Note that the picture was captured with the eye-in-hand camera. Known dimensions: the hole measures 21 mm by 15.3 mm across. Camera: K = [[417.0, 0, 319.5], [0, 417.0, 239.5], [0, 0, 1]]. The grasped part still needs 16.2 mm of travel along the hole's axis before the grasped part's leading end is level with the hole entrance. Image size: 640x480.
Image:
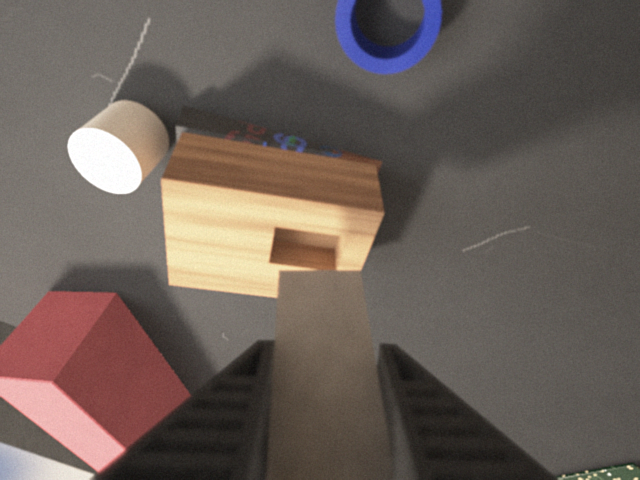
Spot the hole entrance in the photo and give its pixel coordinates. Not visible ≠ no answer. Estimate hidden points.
(307, 250)
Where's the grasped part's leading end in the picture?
(318, 290)
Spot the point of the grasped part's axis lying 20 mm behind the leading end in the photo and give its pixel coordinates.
(322, 354)
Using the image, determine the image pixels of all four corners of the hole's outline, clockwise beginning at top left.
(274, 226), (348, 237), (336, 272), (268, 263)
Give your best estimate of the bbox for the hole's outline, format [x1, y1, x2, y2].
[268, 226, 348, 272]
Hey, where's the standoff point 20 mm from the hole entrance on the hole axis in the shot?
(306, 306)
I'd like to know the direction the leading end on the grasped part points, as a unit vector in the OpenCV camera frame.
[-0.04, -0.62, 0.78]
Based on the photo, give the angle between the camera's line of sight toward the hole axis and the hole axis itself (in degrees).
46
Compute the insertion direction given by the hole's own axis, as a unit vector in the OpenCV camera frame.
[-0.01, -0.70, 0.71]
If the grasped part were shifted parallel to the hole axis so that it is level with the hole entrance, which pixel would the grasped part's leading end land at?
(318, 246)
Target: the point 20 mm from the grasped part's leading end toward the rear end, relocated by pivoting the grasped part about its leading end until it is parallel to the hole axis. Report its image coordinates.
(319, 360)
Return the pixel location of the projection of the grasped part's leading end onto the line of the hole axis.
(306, 294)
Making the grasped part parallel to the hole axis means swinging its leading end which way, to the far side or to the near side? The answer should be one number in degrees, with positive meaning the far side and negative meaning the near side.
-6
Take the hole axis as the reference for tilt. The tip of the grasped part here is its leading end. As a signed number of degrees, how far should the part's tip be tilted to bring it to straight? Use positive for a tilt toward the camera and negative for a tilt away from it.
+6°
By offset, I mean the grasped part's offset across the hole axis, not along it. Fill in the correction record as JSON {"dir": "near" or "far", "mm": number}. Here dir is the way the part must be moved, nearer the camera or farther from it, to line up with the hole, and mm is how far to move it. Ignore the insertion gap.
{"dir": "far", "mm": 1.6}
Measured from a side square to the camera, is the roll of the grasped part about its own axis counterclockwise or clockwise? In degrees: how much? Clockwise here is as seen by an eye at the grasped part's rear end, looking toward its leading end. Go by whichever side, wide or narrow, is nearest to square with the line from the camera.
4 degrees clockwise
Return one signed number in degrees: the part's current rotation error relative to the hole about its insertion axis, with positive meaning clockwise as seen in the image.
-10
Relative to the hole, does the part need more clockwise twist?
Yes.
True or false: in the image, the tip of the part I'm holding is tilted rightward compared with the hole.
False
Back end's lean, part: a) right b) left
a
